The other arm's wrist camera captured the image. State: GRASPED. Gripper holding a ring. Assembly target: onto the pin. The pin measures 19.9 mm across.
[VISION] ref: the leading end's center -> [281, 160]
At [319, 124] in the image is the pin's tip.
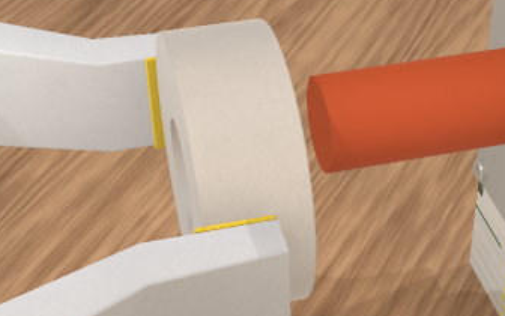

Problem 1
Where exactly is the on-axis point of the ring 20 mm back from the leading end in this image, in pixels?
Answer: [183, 175]
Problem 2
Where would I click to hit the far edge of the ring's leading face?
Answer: [259, 161]
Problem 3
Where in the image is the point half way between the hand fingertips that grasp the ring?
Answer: [244, 172]
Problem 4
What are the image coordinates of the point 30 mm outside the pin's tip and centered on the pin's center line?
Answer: [170, 147]
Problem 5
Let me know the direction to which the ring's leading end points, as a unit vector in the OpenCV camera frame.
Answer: [0.96, -0.17, 0.22]
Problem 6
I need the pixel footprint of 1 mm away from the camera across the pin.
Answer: 1.0
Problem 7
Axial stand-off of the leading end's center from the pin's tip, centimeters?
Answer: 0.81 cm
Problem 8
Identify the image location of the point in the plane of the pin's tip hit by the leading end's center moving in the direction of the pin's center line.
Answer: [319, 153]
